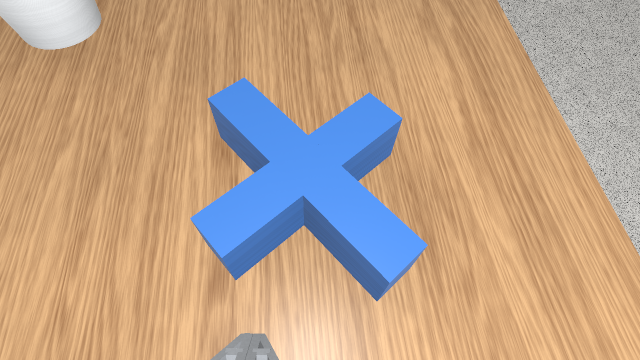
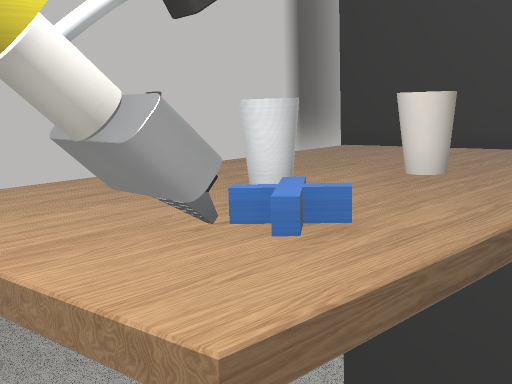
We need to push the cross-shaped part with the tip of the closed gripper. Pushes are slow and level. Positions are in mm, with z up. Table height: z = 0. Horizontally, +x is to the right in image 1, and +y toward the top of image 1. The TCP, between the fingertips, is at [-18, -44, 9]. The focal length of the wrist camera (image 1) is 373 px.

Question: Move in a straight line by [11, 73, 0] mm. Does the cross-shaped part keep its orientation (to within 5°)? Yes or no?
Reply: No

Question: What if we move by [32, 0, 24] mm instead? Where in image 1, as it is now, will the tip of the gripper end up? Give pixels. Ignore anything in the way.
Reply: [339, 332]
